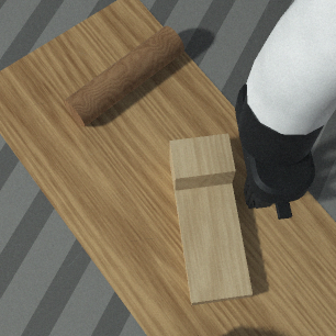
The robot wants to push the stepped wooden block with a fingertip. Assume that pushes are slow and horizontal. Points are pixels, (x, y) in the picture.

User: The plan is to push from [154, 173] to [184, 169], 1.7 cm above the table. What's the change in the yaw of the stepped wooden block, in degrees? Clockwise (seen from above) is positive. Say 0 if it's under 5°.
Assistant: 11

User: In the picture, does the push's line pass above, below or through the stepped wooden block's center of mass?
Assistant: Above it

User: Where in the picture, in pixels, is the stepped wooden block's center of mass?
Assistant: [206, 200]

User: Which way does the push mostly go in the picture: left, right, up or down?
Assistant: right
